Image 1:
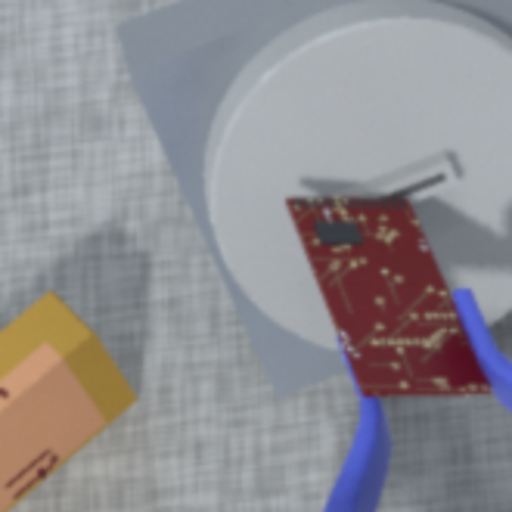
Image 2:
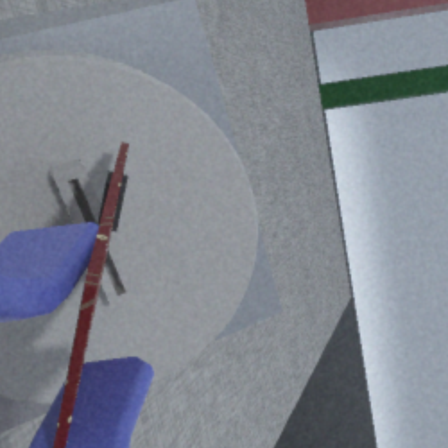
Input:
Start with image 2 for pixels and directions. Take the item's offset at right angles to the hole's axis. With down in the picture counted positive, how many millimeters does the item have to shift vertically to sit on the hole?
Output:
8.5 mm
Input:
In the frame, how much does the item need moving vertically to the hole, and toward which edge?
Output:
8.5 mm, toward the bottom edge
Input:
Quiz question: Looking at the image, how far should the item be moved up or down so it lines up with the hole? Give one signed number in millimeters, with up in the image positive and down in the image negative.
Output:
-8.5 mm
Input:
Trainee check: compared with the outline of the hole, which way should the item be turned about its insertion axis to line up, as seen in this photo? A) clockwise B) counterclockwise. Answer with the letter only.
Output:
B
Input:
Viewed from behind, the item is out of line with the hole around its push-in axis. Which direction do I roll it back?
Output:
Counterclockwise
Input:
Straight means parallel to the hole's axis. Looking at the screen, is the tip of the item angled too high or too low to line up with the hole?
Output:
Too high
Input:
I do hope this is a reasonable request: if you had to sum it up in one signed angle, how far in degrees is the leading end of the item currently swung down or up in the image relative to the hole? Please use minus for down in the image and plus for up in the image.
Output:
+3°
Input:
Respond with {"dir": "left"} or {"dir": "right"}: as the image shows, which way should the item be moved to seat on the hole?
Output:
{"dir": "left"}
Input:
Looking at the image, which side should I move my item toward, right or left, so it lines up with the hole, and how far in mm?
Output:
Left, 3.9 mm
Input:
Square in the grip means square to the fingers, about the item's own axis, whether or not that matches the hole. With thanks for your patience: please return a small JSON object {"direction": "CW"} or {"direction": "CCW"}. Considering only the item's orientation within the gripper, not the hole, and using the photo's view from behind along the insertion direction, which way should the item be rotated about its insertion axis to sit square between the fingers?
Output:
{"direction": "CCW"}
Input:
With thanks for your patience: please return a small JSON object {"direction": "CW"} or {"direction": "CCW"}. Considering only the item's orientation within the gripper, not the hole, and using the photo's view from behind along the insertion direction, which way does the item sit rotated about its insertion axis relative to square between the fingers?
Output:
{"direction": "CW"}
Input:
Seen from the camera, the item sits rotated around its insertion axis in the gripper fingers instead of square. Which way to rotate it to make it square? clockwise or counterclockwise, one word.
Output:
counterclockwise
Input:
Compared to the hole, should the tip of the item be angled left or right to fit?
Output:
Left.
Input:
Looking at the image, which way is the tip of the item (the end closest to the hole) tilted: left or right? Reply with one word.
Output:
right
